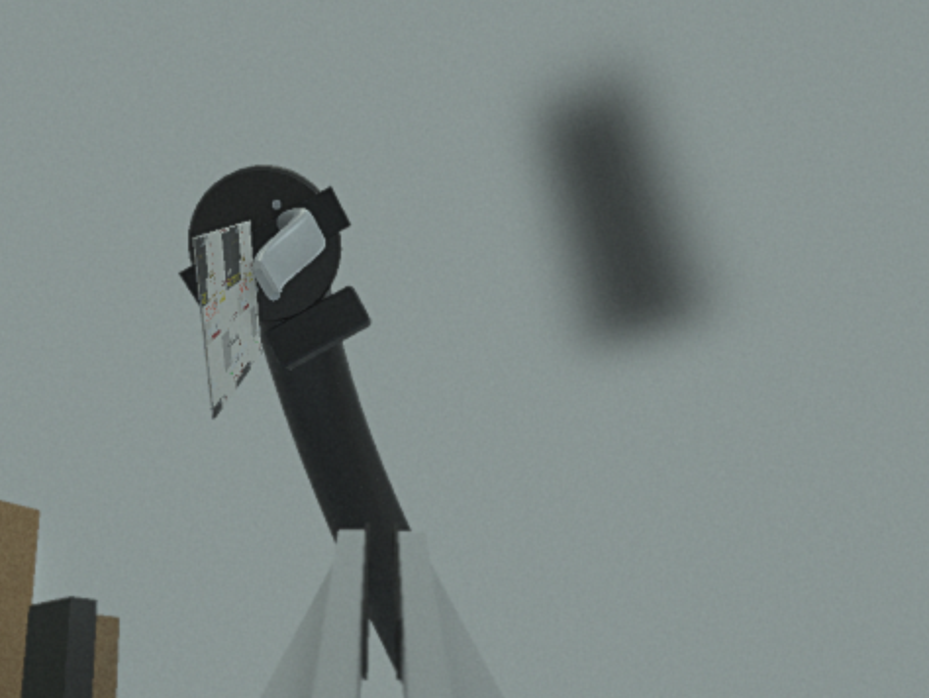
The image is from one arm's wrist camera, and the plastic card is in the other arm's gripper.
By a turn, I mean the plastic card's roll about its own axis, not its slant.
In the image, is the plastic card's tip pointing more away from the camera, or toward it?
toward
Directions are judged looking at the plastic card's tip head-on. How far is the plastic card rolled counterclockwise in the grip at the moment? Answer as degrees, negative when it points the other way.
-26
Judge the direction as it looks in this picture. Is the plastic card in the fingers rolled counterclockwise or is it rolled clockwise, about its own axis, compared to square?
clockwise
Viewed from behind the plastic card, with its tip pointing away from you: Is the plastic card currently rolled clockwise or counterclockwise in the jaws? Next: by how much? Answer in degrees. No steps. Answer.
26° counterclockwise
